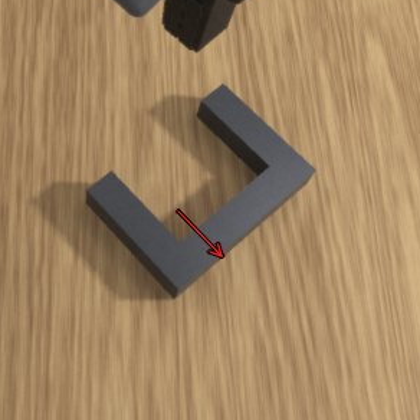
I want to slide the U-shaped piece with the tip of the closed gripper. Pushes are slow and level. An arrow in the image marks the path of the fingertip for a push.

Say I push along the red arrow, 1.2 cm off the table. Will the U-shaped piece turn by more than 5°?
Yes.
